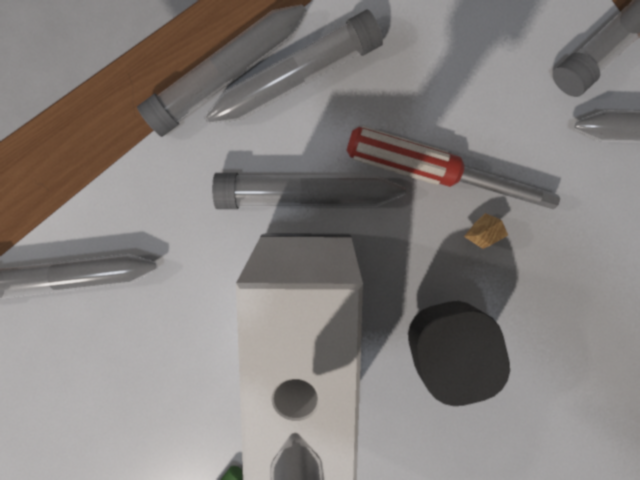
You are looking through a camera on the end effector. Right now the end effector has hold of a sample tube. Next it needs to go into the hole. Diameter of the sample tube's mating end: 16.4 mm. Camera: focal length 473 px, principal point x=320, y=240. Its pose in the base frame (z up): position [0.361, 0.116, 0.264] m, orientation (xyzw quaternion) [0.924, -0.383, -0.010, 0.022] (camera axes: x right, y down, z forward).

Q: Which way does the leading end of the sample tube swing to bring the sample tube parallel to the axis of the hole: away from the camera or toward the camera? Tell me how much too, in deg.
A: Toward, 0.6°
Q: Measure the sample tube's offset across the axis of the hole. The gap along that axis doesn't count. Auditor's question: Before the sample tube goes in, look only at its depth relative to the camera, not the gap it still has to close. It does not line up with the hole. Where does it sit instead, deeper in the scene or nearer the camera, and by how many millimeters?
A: Deeper in the scene, 1 mm
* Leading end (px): x=294, y=437
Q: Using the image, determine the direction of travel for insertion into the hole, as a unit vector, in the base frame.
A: [0.14, 0.14, -0.98]
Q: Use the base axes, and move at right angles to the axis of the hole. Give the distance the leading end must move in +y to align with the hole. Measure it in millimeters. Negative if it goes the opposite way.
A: 1
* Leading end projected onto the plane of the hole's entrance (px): x=297, y=401
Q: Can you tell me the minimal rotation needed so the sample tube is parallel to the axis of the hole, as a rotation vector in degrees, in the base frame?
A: [-3, -4, -1]
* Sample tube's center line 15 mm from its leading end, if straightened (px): x=292, y=469
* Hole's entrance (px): x=295, y=399
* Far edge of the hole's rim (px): x=293, y=419
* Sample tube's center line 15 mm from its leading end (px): x=296, y=469
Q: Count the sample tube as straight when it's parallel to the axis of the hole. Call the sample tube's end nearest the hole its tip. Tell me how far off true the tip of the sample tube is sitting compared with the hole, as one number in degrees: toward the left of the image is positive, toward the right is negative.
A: 5.1°
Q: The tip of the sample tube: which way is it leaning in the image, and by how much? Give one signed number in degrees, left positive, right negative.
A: 5.1°
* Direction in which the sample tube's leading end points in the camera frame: [-0.09, -0.24, 0.97]
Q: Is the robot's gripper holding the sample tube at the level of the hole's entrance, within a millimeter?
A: No
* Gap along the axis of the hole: 21 mm
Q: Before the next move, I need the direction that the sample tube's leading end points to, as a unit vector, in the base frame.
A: [0.08, 0.20, -0.98]
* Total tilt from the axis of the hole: 5.2°
